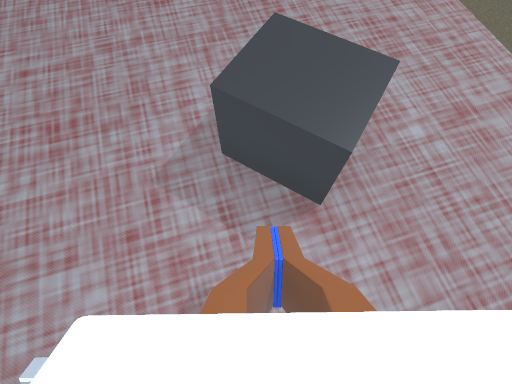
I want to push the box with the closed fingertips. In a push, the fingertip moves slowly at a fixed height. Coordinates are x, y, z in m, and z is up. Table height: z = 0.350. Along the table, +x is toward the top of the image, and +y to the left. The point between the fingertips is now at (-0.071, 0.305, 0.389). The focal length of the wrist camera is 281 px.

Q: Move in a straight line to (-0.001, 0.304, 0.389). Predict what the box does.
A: It slides, and turns clockwise by about 10° (seen from above).

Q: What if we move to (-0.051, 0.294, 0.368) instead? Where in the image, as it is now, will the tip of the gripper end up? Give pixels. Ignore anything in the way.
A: (290, 221)

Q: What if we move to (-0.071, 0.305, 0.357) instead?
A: (270, 262)

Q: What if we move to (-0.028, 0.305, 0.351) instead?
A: (267, 196)

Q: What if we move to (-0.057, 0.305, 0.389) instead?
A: (272, 219)
